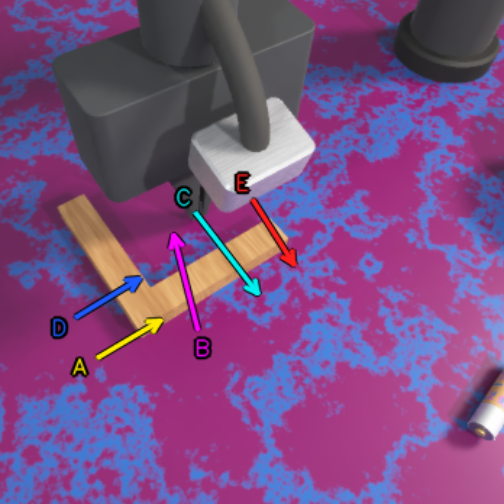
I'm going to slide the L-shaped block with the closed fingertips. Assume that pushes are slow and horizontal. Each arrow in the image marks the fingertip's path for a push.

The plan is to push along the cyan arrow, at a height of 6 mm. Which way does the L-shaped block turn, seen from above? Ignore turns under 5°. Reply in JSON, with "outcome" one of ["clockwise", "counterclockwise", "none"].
{"outcome": "clockwise"}

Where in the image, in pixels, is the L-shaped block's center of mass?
(161, 263)

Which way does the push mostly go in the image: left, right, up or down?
down

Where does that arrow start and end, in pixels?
From (195, 213) to (257, 293)
